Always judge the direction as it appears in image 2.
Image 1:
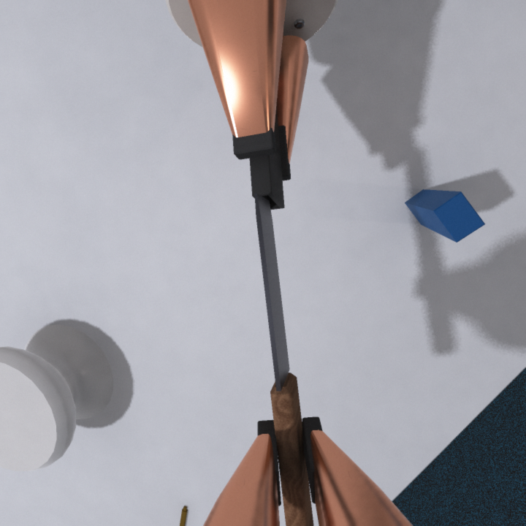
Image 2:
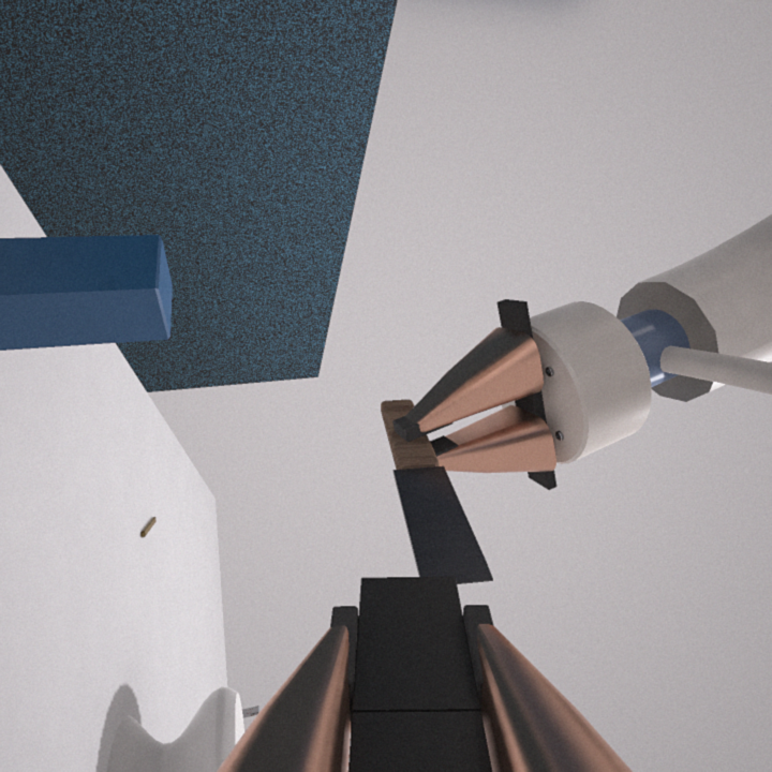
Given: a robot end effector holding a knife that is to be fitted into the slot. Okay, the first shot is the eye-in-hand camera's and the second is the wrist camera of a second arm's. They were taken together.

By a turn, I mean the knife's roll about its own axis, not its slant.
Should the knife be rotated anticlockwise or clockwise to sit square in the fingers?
Anticlockwise
